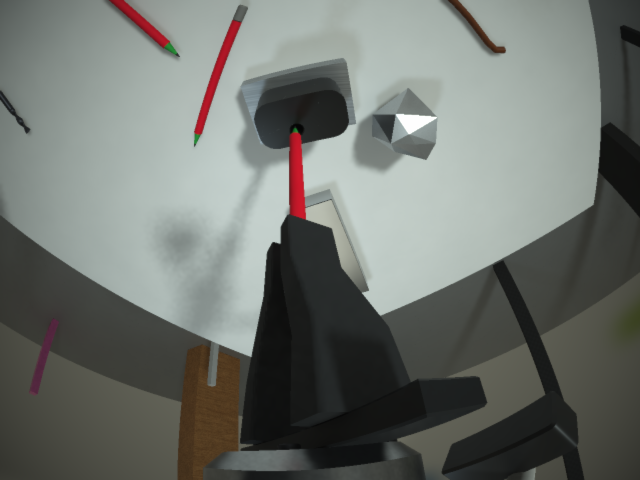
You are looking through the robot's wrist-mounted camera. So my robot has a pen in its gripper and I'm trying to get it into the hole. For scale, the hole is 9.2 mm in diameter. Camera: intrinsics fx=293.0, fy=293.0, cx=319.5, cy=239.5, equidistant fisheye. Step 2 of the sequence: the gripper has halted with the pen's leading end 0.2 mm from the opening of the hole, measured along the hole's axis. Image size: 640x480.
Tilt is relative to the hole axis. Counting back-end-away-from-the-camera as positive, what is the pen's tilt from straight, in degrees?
2.2 degrees
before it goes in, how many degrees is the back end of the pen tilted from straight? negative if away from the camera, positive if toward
-2.2°
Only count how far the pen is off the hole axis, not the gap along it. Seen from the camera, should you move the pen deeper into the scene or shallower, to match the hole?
Deeper
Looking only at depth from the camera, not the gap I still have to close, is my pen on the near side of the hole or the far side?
It's on the near side.
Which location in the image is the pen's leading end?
(294, 127)
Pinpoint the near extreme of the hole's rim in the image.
(296, 124)
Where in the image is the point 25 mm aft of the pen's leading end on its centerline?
(295, 144)
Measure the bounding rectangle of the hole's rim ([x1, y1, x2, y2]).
[290, 124, 303, 135]
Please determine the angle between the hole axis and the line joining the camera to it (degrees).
25.1°
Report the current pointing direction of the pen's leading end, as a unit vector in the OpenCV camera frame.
[-0.08, -0.75, 0.66]
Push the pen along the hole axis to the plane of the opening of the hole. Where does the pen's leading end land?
(294, 127)
